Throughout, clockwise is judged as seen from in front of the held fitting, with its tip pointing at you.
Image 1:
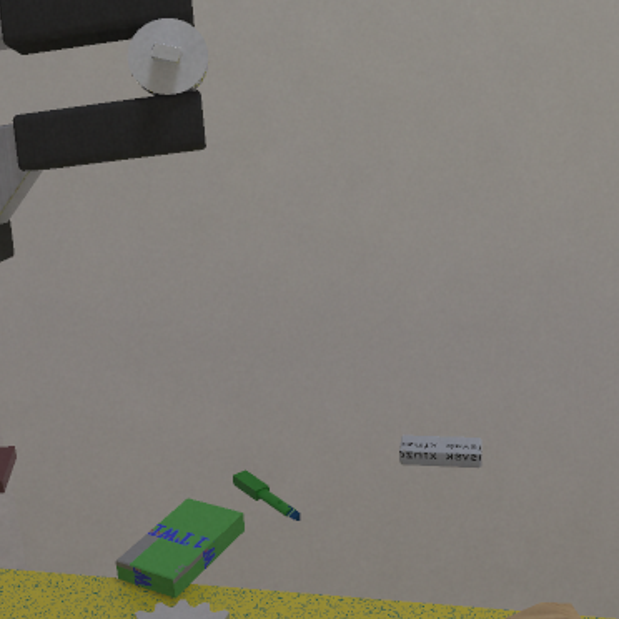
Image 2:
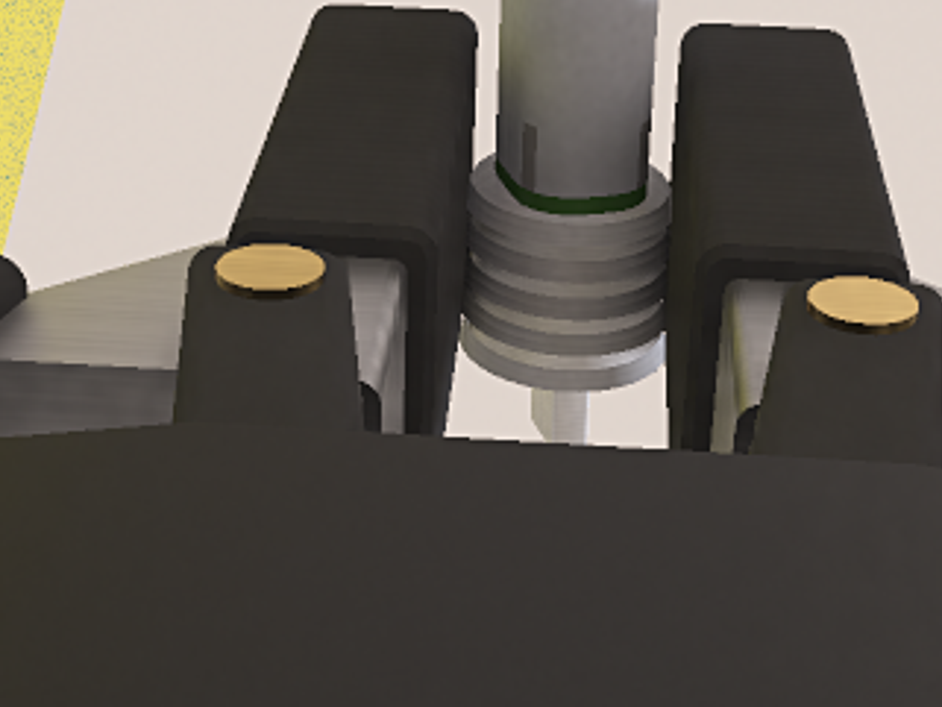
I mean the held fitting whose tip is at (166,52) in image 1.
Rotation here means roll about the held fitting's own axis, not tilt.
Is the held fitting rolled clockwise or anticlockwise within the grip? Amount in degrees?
Clockwise, 19°
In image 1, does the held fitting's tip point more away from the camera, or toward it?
Toward
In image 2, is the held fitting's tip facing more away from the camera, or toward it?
Away
